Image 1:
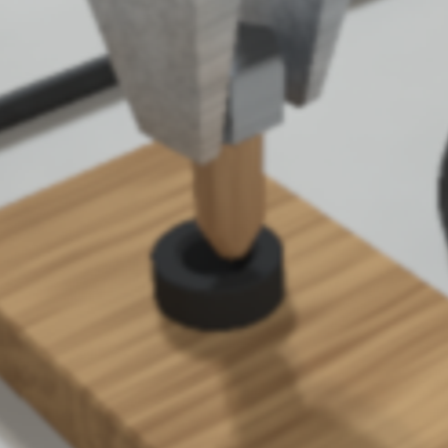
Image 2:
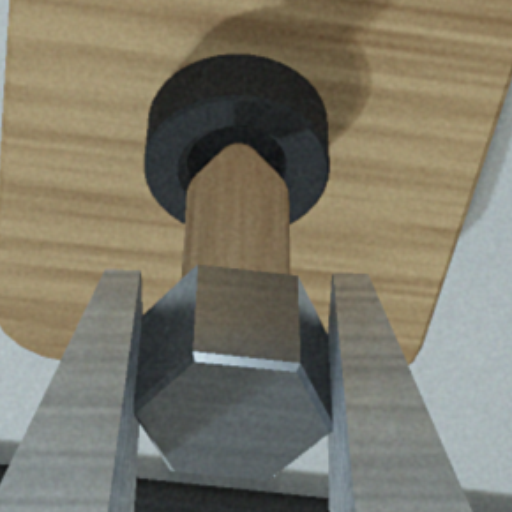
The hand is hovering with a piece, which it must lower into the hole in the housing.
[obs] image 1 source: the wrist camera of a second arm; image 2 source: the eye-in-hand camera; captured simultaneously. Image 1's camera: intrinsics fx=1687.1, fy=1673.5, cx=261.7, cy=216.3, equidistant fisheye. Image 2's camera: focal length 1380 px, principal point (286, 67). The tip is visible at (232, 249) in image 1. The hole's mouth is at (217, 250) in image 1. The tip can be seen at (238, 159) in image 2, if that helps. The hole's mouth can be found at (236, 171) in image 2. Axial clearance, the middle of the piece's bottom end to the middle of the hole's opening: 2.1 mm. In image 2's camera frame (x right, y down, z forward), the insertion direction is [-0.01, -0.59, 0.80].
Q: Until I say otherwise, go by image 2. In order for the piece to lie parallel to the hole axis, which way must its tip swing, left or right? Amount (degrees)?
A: 0.0 deg

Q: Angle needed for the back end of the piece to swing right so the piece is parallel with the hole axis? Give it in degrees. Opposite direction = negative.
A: 0.0

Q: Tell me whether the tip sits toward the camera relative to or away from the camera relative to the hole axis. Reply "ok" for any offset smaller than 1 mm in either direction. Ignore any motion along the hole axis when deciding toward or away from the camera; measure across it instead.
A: Toward

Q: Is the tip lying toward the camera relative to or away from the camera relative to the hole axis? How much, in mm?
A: 4 mm toward

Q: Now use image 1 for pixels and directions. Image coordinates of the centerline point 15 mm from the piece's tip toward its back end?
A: (228, 164)

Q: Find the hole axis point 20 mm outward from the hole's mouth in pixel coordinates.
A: (210, 138)

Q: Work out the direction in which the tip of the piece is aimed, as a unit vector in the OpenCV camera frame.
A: [0.03, 0.82, 0.58]

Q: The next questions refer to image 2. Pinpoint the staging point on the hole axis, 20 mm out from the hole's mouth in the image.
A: (233, 308)

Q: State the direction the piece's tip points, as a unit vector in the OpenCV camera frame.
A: [-0.01, -0.59, 0.80]

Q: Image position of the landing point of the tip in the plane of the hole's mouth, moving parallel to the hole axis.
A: (238, 146)

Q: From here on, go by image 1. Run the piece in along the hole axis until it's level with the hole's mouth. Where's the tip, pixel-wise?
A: (233, 260)

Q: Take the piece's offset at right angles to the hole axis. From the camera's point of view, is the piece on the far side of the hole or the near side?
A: The near side

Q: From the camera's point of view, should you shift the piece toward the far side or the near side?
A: The far side
